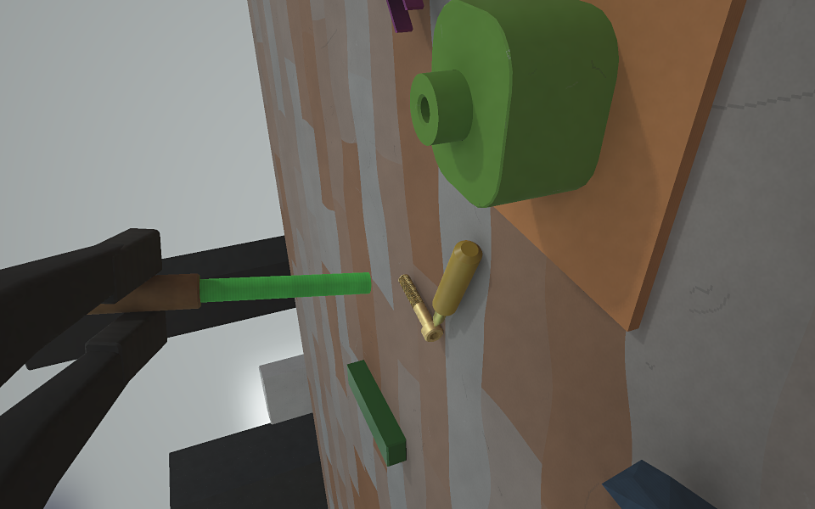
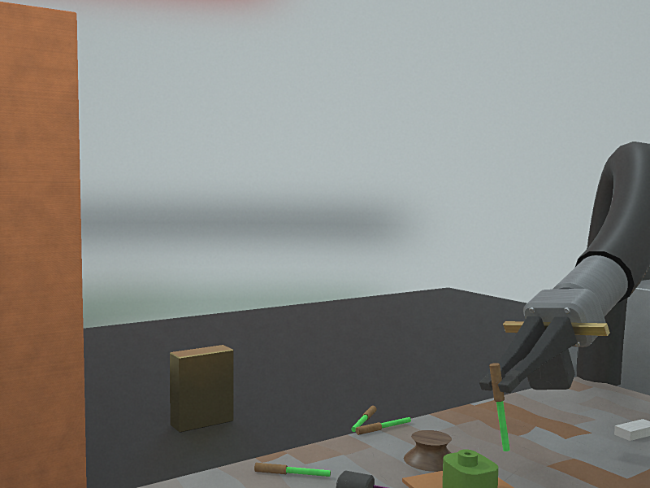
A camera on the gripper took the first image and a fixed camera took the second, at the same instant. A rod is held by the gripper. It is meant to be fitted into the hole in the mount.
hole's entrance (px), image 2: (467,453)
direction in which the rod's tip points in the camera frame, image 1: [0.95, -0.03, 0.30]
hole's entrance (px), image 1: (423,110)
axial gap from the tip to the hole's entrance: 17 mm
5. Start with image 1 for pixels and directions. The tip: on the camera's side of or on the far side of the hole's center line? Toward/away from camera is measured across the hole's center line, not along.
far side
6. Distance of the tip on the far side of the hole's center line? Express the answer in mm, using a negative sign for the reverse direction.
14
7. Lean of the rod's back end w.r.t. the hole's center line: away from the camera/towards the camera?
away
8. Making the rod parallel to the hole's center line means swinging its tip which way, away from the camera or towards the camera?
away
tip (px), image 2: (506,450)
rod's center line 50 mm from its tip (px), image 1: (152,293)
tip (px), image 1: (368,282)
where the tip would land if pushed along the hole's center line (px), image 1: (430,268)
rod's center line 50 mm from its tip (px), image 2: (497,387)
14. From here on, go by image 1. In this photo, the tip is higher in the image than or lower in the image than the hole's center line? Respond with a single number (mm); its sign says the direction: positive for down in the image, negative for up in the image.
38
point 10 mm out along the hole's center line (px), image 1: (382,115)
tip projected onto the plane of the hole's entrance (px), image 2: (505,470)
